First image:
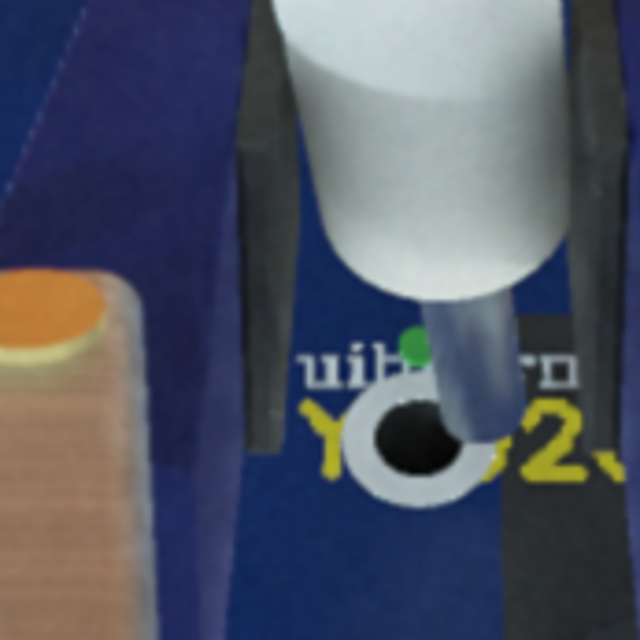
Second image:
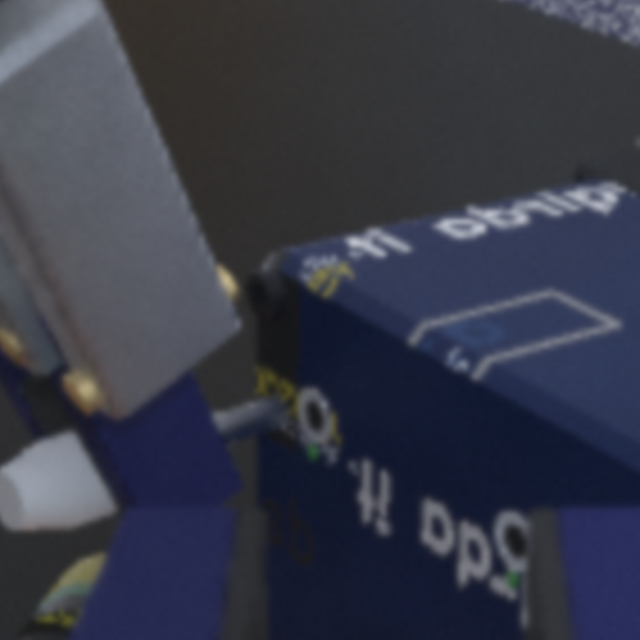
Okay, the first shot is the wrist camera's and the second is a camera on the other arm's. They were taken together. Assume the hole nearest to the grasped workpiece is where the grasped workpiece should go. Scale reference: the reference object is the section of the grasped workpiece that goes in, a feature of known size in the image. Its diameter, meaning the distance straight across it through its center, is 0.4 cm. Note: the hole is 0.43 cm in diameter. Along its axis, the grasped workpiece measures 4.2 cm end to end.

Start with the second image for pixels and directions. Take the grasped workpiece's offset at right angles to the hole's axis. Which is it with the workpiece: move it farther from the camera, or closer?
Move it closer to the camera, 2.4 mm.
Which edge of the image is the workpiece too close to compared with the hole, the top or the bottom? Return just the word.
top
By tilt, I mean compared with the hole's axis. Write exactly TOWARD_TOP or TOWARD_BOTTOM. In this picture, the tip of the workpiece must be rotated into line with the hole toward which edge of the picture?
TOWARD_BOTTOM
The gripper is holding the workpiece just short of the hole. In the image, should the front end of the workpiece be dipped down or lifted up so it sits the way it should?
down
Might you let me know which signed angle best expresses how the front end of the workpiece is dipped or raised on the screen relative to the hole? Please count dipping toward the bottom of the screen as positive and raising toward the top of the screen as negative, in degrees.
-3°
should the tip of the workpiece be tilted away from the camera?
no
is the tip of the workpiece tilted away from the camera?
yes
